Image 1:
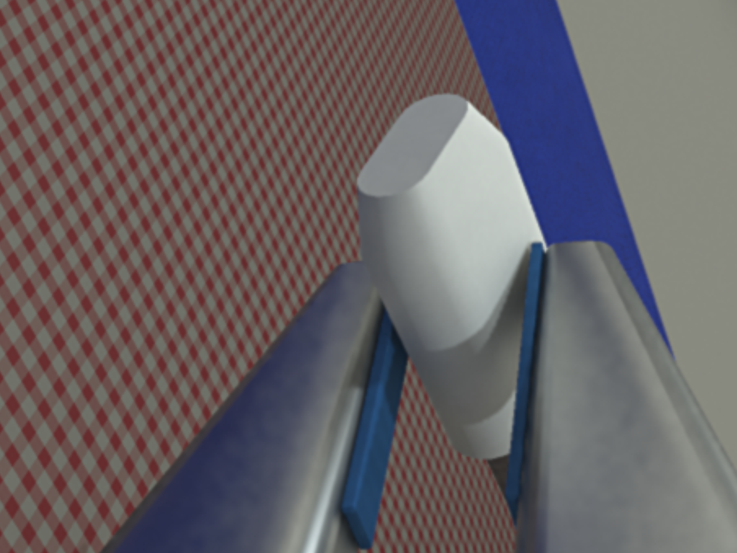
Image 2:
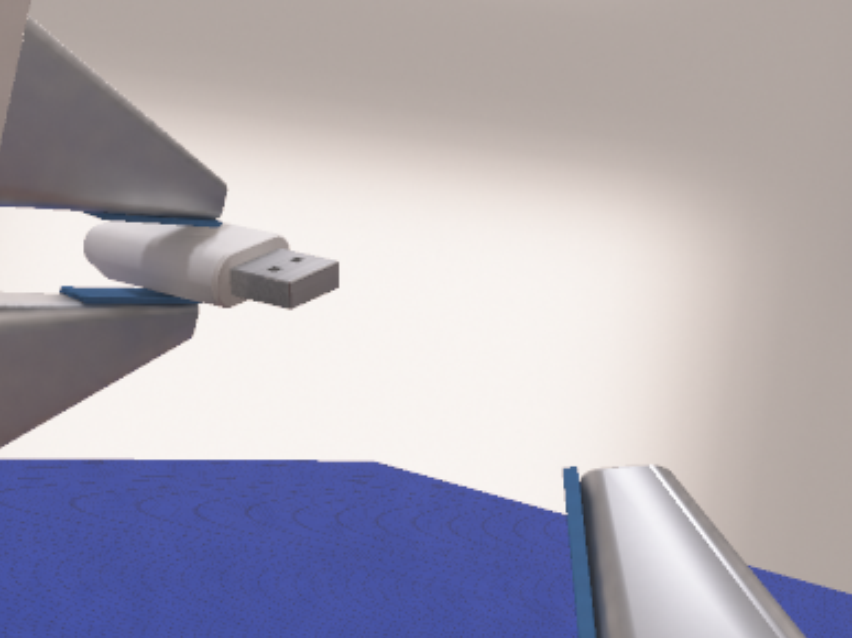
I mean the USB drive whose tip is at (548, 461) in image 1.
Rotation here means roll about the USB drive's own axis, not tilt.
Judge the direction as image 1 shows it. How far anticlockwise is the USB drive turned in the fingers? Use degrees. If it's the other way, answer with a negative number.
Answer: -17.8
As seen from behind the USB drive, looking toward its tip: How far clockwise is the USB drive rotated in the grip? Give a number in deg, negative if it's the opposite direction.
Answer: 17.8
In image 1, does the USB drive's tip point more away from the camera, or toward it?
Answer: Away
